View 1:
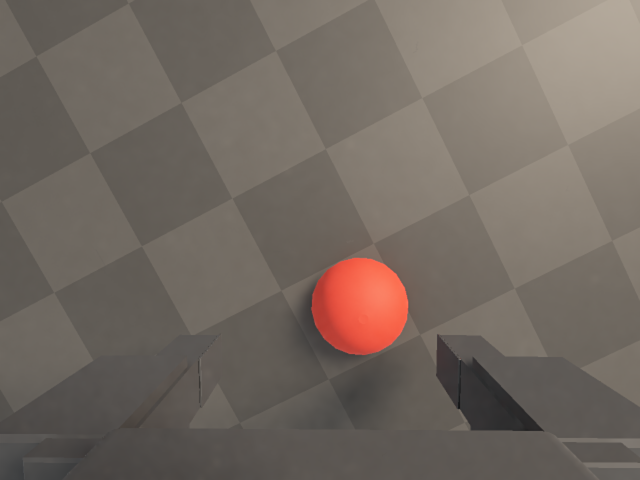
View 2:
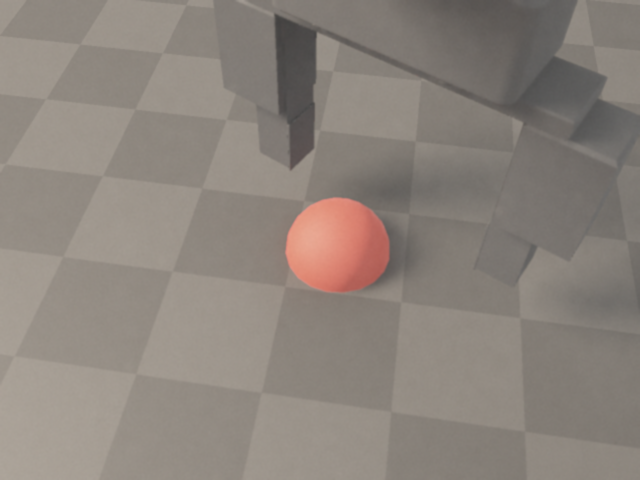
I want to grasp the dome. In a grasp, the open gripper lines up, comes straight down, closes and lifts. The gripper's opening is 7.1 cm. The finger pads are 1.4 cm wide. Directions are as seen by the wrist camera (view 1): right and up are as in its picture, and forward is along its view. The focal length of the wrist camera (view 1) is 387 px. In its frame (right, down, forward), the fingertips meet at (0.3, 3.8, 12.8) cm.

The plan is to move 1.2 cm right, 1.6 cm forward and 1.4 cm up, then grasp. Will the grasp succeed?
Yes.

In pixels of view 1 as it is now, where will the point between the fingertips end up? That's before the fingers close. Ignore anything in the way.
(360, 303)

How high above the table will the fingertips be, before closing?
0.5 cm
